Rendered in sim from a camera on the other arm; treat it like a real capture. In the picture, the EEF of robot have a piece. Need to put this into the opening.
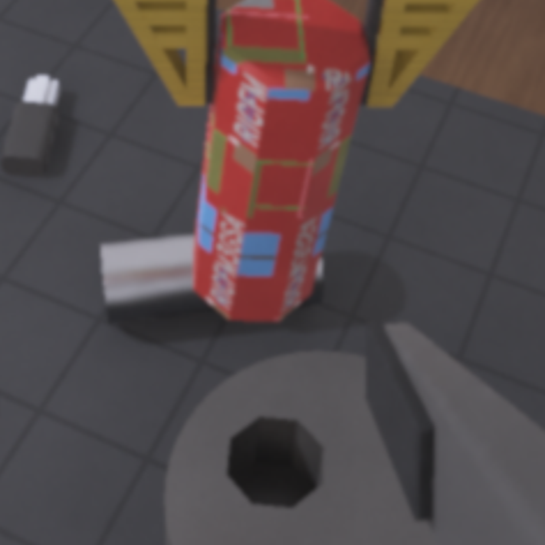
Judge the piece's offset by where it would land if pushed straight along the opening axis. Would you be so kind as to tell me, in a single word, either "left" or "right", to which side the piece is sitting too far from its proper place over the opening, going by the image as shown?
left
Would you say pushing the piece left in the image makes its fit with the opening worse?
Yes
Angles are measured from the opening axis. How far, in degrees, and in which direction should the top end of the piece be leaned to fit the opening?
4° to the left
